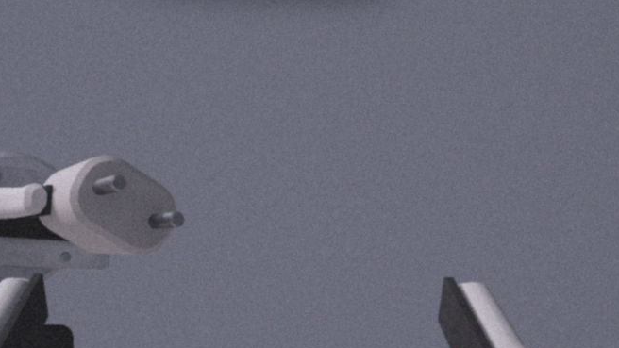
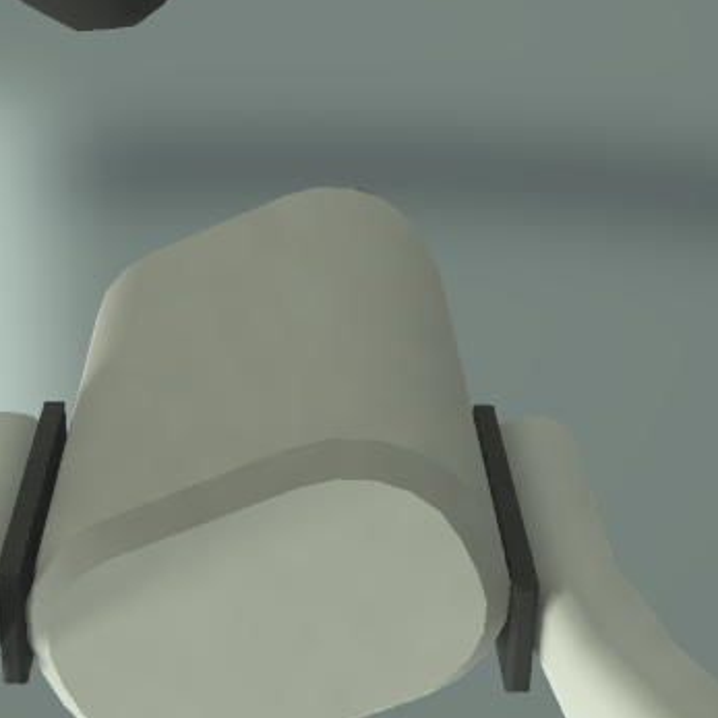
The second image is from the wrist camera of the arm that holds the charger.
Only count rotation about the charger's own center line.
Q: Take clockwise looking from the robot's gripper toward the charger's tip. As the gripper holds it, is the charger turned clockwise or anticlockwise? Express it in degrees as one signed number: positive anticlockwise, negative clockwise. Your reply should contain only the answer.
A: 25

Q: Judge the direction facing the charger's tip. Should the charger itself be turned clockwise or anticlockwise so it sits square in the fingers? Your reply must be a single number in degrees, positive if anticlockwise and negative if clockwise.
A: 25
